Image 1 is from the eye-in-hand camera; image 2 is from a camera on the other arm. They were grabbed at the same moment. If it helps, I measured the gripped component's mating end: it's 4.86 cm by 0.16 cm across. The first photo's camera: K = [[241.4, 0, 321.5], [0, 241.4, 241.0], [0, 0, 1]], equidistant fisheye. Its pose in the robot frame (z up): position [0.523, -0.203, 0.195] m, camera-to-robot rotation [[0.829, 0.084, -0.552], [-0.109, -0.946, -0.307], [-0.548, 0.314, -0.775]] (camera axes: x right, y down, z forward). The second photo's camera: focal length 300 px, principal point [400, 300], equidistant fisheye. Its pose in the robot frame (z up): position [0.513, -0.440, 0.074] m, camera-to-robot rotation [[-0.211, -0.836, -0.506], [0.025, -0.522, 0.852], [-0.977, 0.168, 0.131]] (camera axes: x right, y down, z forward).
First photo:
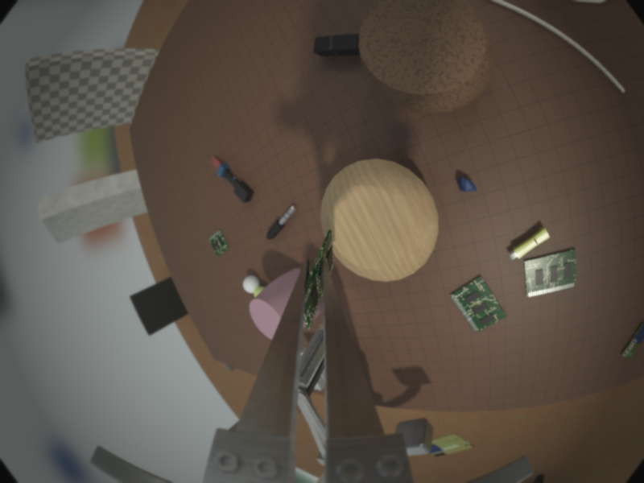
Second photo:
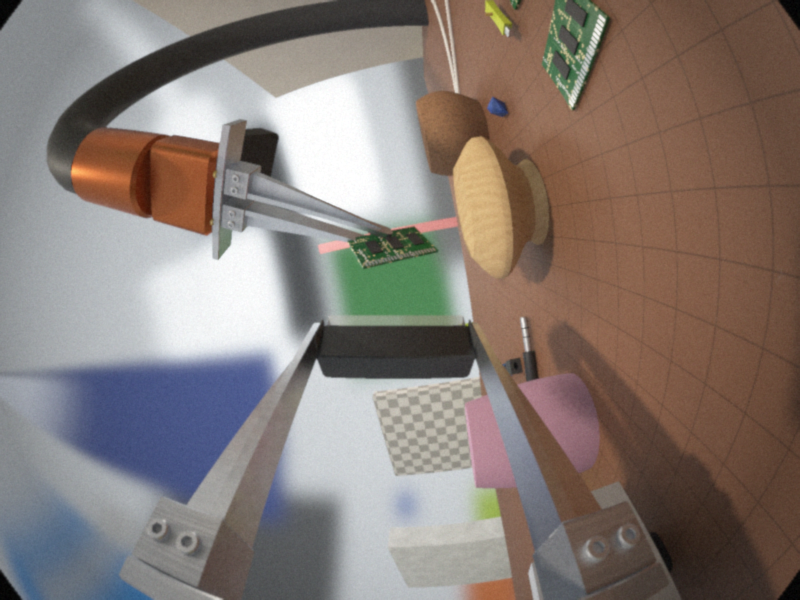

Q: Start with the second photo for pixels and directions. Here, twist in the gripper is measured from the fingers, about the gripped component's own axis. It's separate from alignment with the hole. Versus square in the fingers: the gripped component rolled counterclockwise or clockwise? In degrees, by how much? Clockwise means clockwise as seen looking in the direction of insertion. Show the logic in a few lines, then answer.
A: Across its leading end, its midline runs from [364, 268] to [437, 251]
Square in the fingers, that would run from [365, 256] to [434, 262]
So it's rolled about 18° clockwise
=> Clockwise, 18°

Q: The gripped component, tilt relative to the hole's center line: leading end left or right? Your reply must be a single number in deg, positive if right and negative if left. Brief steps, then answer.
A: Leading end at [402, 259]
20 mm back along its center line: [389, 242]
If it were straight, that would be at [402, 240]
The difference has a component of 13.0 px left
At about 1.58 px/mm, that's 13.0 / 1.58 = 8.2 mm
Its tail end leans asin(8.2 / 20) = 24° that way, so its leading end points right
=> 24

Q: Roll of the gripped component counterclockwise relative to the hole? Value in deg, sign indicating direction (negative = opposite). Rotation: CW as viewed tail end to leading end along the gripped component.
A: 3
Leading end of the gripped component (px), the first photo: [321, 294]
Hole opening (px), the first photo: [314, 351]
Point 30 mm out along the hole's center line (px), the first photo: [317, 322]
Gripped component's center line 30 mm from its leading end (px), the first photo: [316, 265]
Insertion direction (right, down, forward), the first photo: [-0.09, 0.91, 0.40]
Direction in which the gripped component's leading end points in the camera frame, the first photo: [0.08, 0.69, 0.72]
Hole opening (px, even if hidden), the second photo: [396, 325]
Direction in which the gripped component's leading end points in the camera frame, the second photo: [0.41, 0.63, -0.66]
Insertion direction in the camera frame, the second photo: [0.00, 0.69, -0.72]
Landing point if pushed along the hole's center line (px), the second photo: [403, 325]
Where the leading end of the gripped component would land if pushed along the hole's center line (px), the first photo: [315, 348]
